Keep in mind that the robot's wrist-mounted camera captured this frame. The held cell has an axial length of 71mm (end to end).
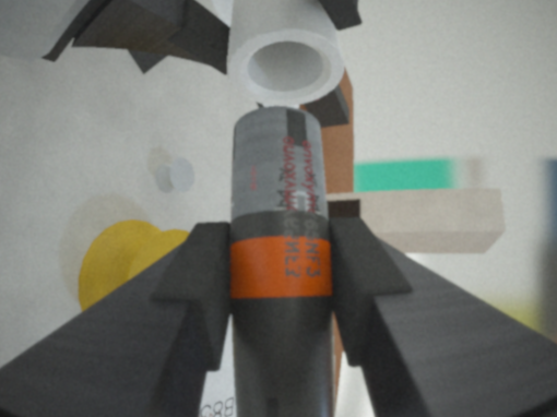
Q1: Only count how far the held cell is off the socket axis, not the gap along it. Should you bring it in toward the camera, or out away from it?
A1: Out away from it
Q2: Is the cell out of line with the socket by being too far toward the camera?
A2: Yes
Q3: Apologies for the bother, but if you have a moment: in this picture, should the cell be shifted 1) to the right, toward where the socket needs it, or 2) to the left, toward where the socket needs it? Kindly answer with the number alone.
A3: 1
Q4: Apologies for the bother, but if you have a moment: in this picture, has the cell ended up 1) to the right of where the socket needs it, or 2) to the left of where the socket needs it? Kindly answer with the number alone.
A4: 2
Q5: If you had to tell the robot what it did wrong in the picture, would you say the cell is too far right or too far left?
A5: I'd say it's too far left.
